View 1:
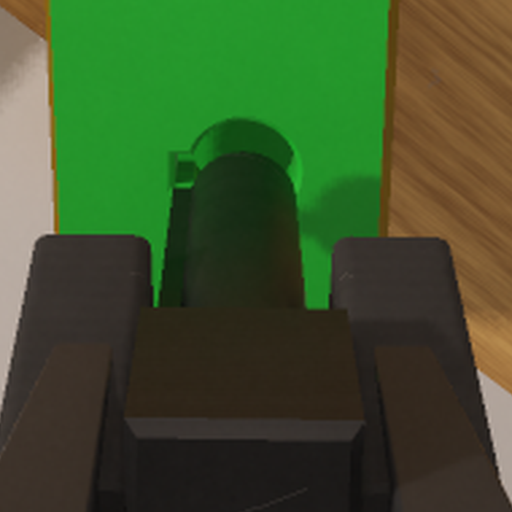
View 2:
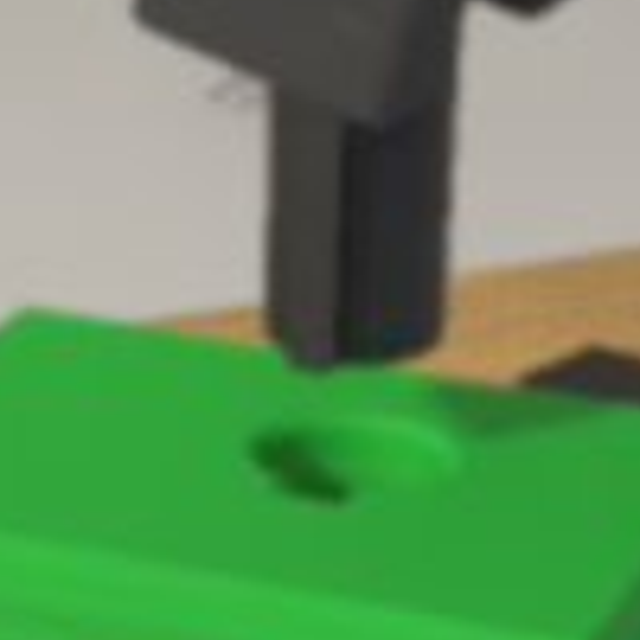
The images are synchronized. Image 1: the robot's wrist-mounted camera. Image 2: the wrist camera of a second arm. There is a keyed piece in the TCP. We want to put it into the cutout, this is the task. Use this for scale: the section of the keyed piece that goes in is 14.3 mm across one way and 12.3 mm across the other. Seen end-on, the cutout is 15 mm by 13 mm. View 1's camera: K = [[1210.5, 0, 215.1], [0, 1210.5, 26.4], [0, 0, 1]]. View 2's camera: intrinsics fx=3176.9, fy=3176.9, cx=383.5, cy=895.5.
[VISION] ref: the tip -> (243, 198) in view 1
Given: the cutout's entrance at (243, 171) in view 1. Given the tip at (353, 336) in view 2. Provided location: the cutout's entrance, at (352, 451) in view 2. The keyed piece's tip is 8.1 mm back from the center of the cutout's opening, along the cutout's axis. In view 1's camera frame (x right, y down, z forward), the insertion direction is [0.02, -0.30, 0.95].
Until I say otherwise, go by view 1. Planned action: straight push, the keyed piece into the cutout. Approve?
Yes. It's lined up and straight, so slide it straight in.
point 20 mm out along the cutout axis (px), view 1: (244, 248)
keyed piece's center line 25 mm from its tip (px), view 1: (243, 311)
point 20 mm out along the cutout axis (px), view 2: (364, 161)
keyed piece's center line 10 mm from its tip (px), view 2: (359, 189)
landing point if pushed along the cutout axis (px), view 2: (348, 451)
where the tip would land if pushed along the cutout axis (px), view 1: (242, 170)
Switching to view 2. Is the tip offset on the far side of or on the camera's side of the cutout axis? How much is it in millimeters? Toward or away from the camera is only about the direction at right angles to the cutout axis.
0.0 mm
